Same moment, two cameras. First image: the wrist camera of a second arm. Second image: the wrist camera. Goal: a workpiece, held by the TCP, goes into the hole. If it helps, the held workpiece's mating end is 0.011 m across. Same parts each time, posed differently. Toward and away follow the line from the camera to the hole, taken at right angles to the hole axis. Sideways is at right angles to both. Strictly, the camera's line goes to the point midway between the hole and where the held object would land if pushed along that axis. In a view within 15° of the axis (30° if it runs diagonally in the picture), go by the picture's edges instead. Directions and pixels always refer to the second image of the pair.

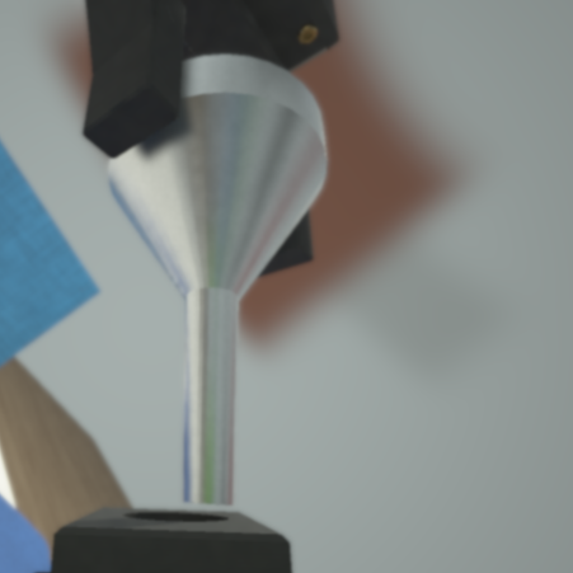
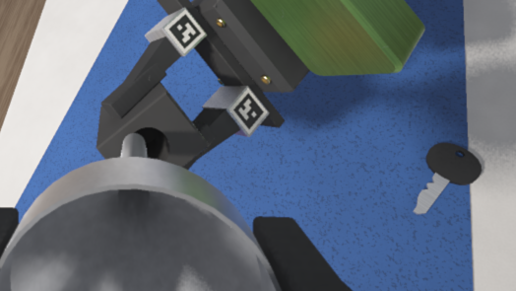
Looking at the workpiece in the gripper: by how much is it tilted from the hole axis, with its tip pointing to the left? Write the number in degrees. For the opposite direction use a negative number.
-4.0
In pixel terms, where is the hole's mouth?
(148, 148)
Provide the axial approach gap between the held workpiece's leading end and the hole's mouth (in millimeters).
2 mm

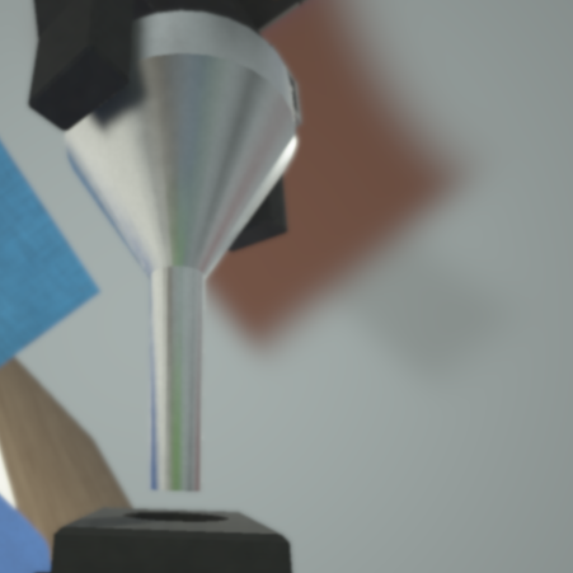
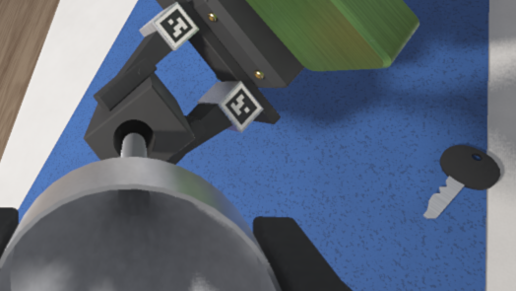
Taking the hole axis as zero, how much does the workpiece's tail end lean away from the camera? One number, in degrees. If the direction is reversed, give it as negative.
0.0
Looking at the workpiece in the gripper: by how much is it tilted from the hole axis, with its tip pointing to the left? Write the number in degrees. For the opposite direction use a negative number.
0.0
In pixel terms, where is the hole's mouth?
(134, 140)
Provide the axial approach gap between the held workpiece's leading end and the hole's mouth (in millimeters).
4 mm

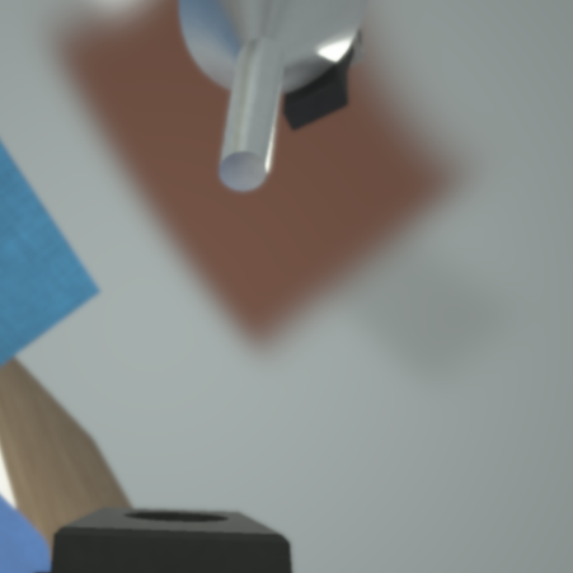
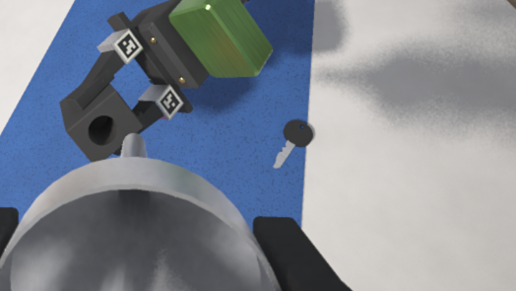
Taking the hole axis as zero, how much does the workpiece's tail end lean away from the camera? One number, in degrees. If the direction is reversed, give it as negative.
-9.0
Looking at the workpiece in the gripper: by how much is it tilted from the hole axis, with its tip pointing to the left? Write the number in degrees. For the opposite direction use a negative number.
-13.6
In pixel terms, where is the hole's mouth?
(102, 130)
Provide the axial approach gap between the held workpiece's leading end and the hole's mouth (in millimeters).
60 mm

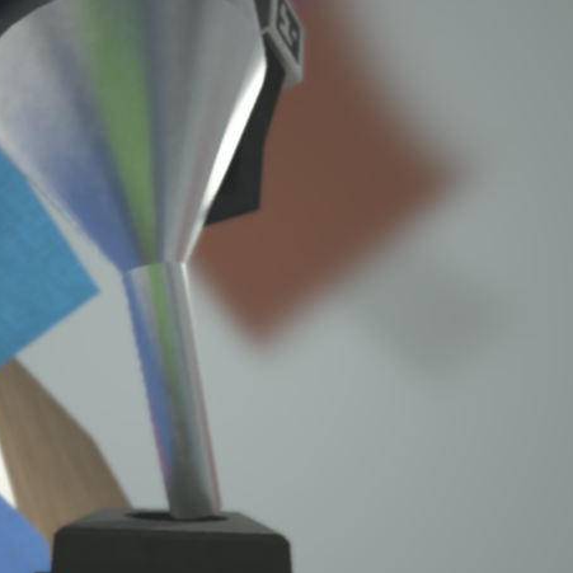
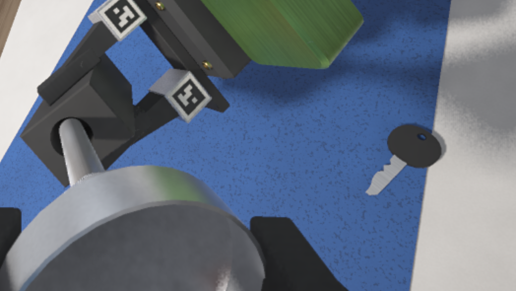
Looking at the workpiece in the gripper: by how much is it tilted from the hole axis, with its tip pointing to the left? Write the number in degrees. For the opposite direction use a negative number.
16.9
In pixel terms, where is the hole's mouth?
(71, 137)
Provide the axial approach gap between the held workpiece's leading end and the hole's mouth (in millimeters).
1 mm

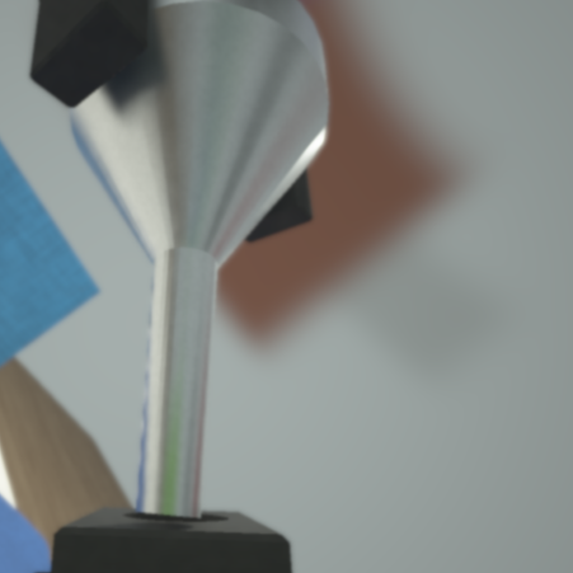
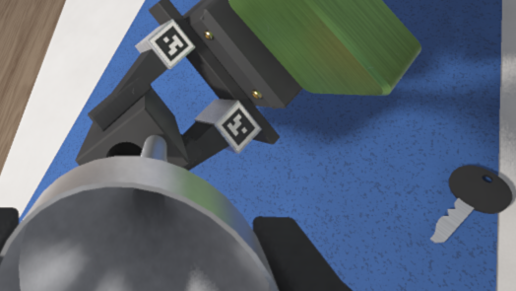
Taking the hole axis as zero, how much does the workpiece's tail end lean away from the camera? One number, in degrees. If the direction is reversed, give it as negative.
-0.3
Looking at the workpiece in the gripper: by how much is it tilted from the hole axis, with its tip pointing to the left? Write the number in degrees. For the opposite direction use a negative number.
-5.2
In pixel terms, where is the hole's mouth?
(126, 163)
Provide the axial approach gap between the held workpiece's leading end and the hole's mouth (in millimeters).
1 mm

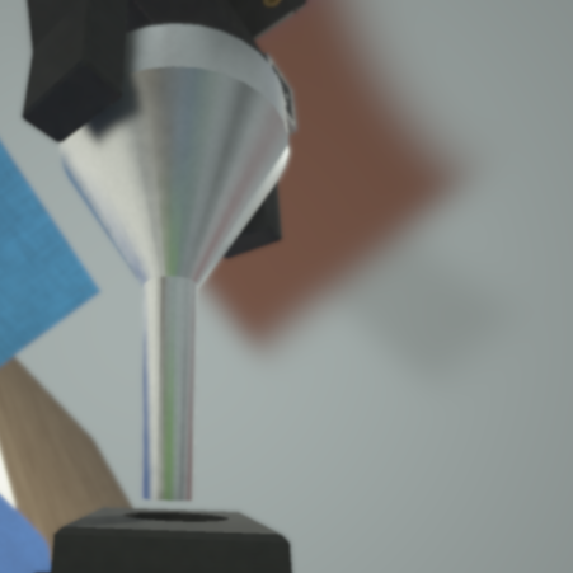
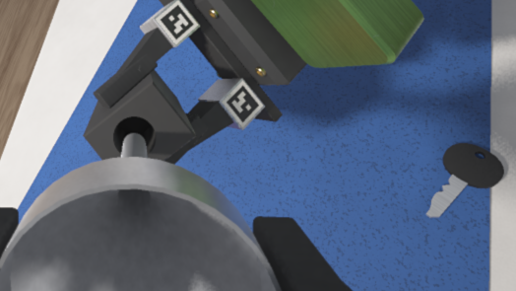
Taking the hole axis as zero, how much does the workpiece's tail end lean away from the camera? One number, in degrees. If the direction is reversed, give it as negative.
0.0
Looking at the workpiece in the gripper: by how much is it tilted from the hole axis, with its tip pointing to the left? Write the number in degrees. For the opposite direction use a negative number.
-0.1
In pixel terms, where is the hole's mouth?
(134, 137)
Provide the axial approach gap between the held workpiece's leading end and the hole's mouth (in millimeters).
2 mm
